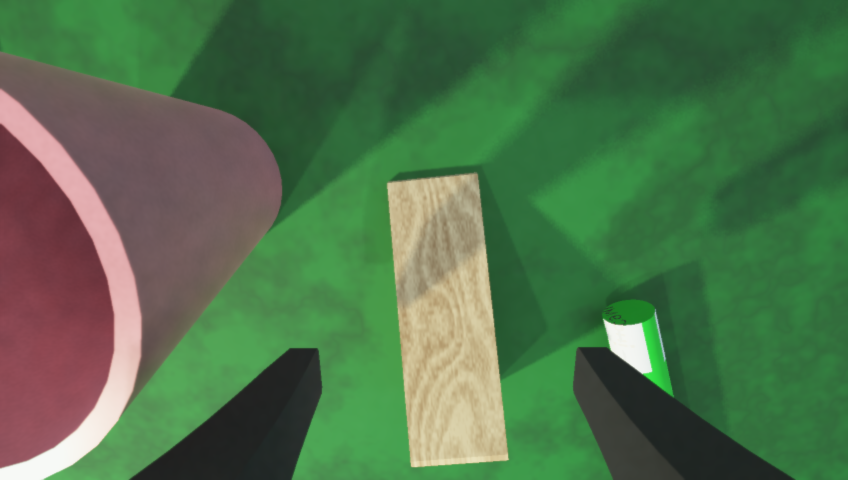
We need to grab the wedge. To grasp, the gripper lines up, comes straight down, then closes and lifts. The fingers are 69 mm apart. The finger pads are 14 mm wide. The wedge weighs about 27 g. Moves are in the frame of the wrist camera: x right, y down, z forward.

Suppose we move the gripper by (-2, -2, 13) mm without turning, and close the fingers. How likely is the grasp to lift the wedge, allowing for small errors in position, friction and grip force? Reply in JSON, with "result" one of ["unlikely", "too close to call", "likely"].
{"result": "too close to call"}

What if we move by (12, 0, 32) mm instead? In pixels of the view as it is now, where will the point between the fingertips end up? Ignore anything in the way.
(475, 340)

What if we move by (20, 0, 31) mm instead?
(501, 341)
